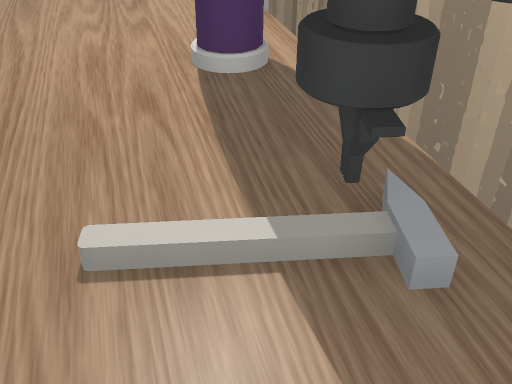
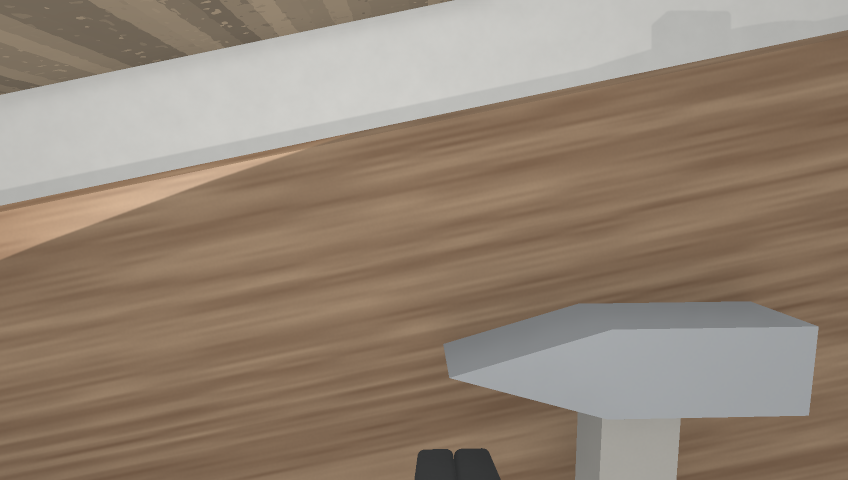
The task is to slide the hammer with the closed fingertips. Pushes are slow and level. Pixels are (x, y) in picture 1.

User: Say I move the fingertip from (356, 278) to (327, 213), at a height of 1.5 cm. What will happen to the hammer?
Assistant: It slides, and turns clockwise by about 35° (seen from above).
